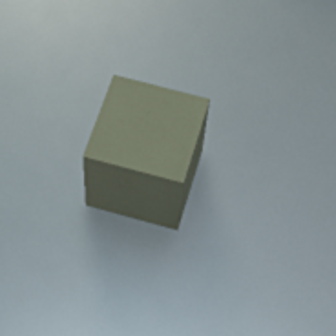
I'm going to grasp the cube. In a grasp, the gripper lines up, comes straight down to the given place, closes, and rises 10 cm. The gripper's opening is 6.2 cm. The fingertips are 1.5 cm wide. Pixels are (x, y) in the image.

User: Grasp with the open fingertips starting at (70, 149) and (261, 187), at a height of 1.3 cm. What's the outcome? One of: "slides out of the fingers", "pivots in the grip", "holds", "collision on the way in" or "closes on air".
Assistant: holds
